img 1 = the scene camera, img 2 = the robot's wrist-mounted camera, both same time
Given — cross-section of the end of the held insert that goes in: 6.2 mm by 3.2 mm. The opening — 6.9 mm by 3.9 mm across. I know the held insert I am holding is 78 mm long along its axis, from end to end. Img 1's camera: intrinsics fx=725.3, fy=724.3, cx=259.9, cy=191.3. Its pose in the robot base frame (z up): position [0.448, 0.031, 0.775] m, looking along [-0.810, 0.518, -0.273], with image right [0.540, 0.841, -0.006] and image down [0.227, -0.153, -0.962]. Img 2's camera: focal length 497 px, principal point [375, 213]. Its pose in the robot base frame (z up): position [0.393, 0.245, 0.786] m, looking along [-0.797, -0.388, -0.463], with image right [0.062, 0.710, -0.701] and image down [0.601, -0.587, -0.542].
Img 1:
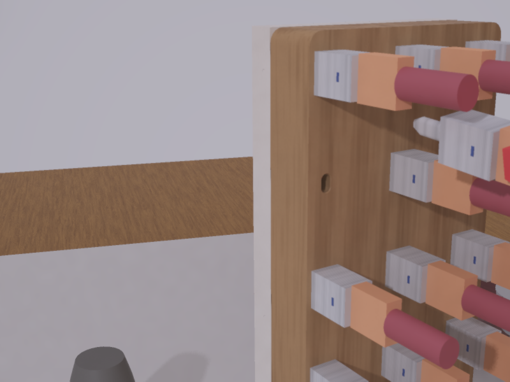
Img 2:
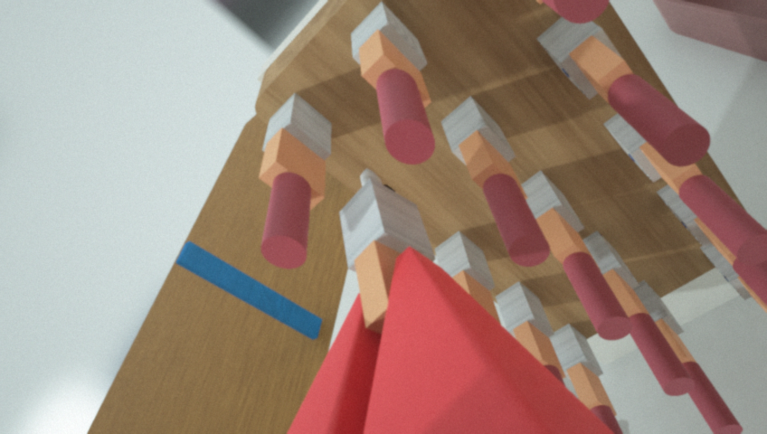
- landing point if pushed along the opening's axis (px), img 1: [356, 111]

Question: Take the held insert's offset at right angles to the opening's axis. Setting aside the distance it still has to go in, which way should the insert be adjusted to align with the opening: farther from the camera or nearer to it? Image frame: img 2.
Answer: Farther

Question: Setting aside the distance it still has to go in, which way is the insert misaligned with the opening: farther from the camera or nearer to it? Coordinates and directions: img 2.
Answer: Nearer
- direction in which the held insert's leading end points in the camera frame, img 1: [-0.57, -0.31, 0.76]

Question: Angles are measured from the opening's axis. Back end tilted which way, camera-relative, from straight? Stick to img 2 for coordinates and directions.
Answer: Away from the camera.

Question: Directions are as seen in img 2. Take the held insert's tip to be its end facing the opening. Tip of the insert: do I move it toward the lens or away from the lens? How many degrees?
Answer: Away from the lens, 3°

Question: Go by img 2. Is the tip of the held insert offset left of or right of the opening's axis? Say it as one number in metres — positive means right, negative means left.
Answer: -0.005
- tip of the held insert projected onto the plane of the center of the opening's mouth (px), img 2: [364, 122]
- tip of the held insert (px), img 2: [368, 172]
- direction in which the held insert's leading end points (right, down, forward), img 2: [-0.15, -0.62, 0.77]
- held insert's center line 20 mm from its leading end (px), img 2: [381, 219]
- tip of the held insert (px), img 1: [415, 123]

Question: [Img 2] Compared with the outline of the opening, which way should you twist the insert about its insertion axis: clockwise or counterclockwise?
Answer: Twist it clockwise.

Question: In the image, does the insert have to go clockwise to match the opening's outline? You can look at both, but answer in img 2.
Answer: Yes.
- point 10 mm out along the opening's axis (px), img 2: [390, 209]

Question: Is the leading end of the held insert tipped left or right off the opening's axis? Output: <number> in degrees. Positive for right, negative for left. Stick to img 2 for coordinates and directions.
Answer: -5
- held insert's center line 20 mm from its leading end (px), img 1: [463, 139]
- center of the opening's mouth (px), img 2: [388, 192]

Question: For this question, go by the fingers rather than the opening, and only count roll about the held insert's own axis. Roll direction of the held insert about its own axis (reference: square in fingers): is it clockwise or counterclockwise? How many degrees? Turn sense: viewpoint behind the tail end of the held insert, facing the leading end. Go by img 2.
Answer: 0 degrees
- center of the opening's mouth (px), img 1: [326, 183]
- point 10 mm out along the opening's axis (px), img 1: [344, 189]
